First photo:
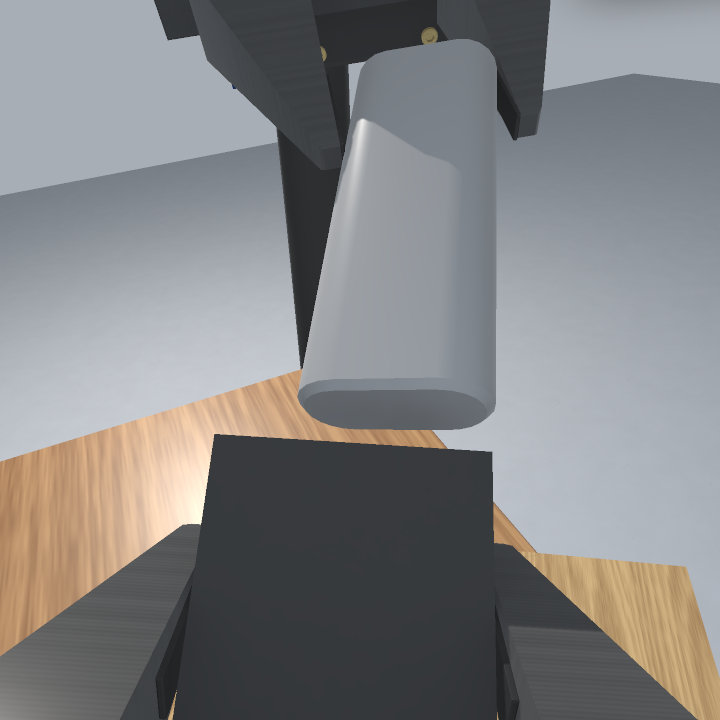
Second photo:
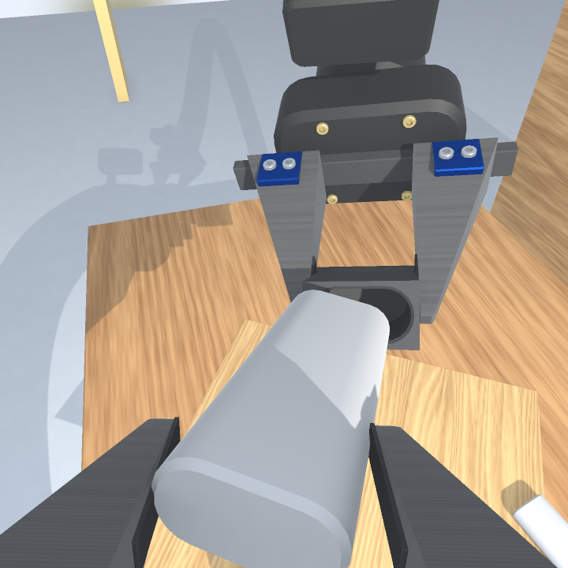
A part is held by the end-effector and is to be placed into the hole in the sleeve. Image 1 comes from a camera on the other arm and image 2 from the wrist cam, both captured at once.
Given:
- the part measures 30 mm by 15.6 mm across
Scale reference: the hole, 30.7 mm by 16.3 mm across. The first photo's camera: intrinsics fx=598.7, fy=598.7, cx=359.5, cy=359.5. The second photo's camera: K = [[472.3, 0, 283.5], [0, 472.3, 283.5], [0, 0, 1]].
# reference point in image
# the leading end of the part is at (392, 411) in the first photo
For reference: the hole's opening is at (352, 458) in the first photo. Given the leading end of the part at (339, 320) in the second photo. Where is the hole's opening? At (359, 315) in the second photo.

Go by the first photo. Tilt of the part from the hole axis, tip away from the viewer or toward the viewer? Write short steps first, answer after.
Tip at (392, 411)
50 mm back along its center line: (416, 176)
If it were straight, that would be at (404, 139)
The difference has a component of 32.1 px away from the viewer
At about 3.6 px/mm, that's 32.1 / 3.6 = 8.9 mm
Its rear end leans asin(8.9 / 50) = 10° that way, so its tip points toward the viewer
Answer: Toward
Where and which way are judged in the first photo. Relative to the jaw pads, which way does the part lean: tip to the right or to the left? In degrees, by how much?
Left, 16 degrees
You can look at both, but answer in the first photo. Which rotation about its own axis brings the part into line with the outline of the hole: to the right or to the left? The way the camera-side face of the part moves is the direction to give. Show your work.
Across its tip, its midline runs from (307, 411) to (485, 411)
Matched to the hole, that would run from (302, 399) to (483, 422)
So it's rolled about 16° to the left
Answer: Right
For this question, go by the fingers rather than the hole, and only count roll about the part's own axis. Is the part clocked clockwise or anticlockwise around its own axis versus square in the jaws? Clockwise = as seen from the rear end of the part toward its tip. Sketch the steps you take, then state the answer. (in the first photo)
Across its tip, its midline runs from (307, 411) to (485, 411)
Square in the fingers, that would run from (303, 404) to (485, 417)
So it's rolled about 10° clockwise
Answer: Clockwise
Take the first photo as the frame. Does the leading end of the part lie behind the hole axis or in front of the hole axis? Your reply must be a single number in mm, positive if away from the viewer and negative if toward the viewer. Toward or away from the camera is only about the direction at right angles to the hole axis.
0.4
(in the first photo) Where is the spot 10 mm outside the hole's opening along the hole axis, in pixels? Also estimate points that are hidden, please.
(356, 392)
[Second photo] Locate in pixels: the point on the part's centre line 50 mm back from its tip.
(298, 409)
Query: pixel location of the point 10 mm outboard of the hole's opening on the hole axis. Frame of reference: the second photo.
(357, 321)
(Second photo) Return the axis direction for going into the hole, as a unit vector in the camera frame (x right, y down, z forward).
[0.22, -0.11, 0.97]
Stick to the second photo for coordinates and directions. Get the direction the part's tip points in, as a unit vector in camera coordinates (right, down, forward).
[0.27, -0.28, 0.92]
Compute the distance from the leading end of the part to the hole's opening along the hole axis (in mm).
7.5 mm
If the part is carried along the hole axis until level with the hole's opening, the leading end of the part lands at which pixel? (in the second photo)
(341, 315)
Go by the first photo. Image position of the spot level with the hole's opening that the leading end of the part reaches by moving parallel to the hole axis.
(390, 461)
